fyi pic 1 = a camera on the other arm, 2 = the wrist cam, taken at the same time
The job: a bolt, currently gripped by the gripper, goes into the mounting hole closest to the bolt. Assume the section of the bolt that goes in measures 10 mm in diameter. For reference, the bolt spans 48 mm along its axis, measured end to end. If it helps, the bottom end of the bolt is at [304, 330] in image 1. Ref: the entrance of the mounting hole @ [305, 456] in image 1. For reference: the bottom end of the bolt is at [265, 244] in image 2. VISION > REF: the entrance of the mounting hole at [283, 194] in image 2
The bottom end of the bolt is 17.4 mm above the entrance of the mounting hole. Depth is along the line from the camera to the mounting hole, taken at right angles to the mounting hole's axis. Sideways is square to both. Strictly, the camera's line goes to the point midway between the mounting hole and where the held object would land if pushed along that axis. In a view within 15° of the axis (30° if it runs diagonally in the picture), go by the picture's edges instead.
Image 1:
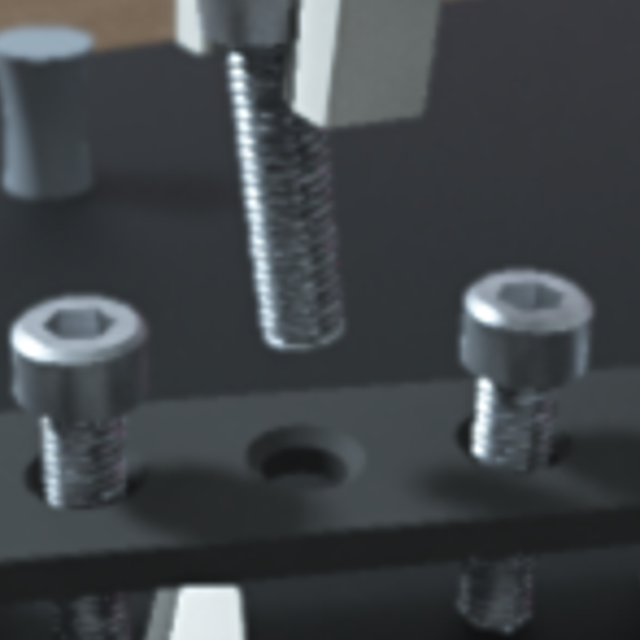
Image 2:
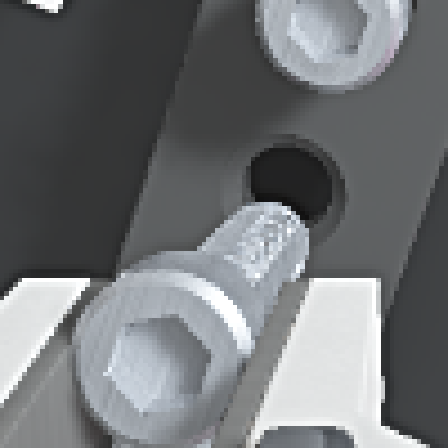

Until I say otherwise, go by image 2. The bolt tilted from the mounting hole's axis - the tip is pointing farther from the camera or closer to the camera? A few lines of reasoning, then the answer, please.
Tip at [265, 244]
30 mm back along its center line: [207, 310]
If it were straight, that would be at [205, 354]
The difference has a component of 38.0 px closer to the camera
At about 9.93 px/mm, that's 38.0 / 9.93 = 3.8 mm
Its back end leans asin(3.8 / 30) = 7° that way, so its tip points farther from the camera
Answer: farther
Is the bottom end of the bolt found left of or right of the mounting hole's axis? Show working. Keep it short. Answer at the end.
Tip at [265, 244], mounting hole at [283, 194]
Gap along the axis ≈ 17.4 mm
Pushed straight in, it lands at [293, 194]
Its miss has a component of 8.4 px right
Scale that way ≈ 8.35 px/mm
Offset = 8.4 / 8.35 = 1.0 mm
Answer: right
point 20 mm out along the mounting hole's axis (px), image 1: [310, 315]
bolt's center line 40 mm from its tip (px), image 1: [269, 13]
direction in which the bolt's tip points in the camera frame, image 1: [0.10, 0.84, 0.53]
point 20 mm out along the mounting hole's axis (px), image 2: [250, 252]
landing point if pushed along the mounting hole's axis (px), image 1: [300, 452]
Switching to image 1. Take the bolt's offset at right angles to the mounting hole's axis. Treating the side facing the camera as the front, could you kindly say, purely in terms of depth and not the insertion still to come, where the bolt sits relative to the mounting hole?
Behind it
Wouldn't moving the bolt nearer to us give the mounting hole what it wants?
Yes
